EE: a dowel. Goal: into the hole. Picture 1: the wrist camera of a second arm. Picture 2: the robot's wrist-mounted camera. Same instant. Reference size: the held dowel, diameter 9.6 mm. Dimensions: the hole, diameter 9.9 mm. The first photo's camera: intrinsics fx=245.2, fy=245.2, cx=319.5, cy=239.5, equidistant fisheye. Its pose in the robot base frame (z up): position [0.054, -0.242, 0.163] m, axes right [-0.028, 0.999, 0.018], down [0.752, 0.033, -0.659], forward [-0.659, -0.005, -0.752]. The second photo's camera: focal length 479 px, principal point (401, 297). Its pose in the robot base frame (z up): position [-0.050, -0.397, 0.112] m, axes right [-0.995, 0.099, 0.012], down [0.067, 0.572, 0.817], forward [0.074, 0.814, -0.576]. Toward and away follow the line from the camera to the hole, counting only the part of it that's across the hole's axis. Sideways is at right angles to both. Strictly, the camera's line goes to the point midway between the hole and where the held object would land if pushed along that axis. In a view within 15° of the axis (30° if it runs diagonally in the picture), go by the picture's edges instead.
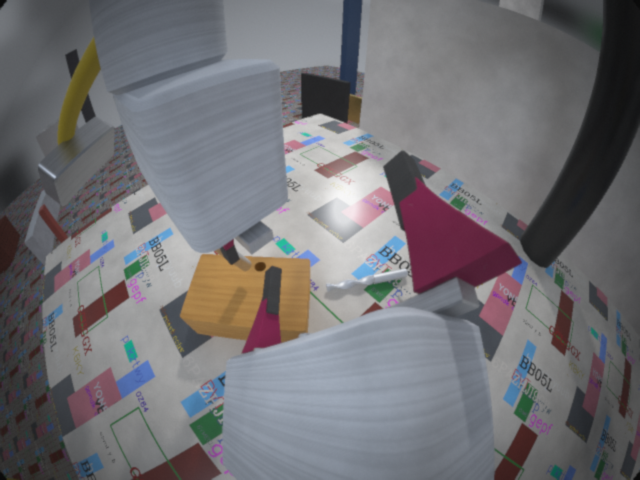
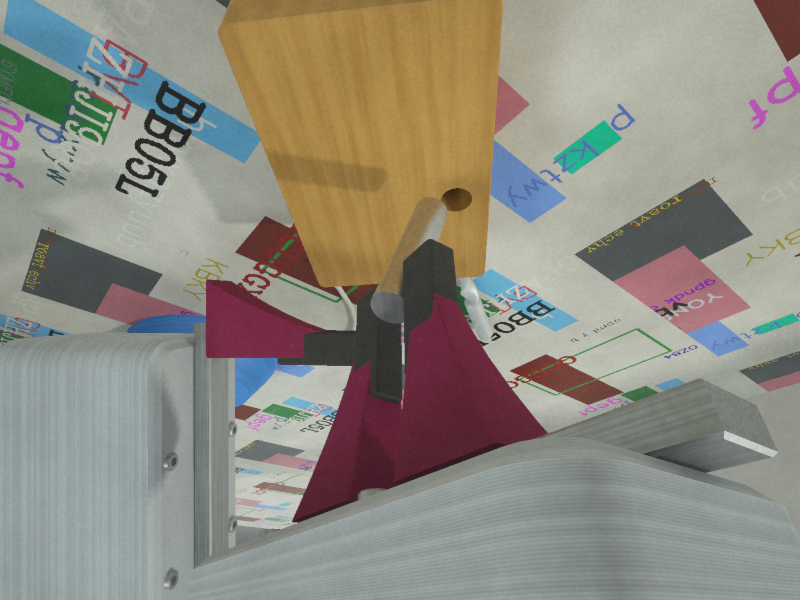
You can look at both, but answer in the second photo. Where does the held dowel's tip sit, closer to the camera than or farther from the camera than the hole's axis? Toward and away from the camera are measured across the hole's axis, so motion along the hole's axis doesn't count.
Closer
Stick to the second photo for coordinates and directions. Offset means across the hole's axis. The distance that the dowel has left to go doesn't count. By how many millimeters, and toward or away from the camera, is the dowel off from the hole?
8.1 mm toward the camera.
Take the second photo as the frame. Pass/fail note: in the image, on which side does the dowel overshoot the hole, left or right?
Left
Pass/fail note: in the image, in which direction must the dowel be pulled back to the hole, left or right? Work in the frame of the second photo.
Right
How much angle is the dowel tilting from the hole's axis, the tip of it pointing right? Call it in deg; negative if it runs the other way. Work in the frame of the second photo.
+14
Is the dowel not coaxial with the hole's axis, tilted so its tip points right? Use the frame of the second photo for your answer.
Yes
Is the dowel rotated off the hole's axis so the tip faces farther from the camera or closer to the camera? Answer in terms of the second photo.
Farther
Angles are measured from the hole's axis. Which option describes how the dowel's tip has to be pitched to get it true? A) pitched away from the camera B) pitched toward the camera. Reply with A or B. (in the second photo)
B
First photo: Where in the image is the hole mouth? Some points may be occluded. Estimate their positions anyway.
(260, 266)
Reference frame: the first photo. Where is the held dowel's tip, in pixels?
(245, 265)
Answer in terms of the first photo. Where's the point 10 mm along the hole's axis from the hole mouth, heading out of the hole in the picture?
(258, 259)
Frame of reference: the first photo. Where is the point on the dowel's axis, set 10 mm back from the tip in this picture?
(239, 260)
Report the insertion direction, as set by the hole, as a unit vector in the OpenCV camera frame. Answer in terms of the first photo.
[-0.02, 0.66, 0.75]
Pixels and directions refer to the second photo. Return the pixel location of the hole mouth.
(456, 200)
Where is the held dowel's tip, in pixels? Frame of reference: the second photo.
(431, 212)
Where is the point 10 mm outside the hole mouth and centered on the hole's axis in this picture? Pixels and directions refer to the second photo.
(458, 223)
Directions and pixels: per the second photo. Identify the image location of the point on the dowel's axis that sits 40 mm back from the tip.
(392, 304)
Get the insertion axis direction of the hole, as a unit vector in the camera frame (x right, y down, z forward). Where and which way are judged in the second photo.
[-0.01, -0.82, 0.58]
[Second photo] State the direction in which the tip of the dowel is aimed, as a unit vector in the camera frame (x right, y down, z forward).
[0.26, -0.65, 0.71]
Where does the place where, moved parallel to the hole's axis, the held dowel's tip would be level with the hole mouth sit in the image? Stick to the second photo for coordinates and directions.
(429, 183)
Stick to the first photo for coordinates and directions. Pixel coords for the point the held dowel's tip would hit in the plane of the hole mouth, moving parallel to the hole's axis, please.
(249, 274)
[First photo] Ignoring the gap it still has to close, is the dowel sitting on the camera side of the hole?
Yes
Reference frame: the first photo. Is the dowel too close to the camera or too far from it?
Too close
